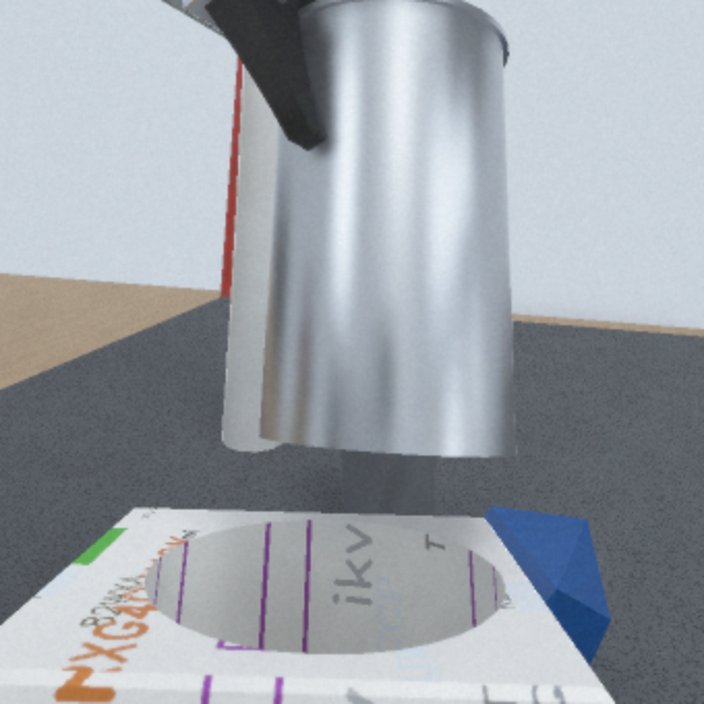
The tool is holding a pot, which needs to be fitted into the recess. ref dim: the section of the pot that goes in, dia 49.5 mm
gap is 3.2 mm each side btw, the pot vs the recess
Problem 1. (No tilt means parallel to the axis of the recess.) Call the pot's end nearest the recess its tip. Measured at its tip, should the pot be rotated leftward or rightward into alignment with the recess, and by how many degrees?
Rightward, 2°
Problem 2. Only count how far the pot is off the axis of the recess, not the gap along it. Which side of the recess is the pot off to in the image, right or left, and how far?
Right, 10.4 mm
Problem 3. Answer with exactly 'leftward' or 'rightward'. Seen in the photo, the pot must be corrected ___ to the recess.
leftward
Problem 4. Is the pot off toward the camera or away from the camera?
away from the camera
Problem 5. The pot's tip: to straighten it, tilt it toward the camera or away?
Away, by 5°.
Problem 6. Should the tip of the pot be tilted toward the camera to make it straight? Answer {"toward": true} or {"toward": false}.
{"toward": false}
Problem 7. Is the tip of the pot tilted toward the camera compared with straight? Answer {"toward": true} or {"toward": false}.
{"toward": true}
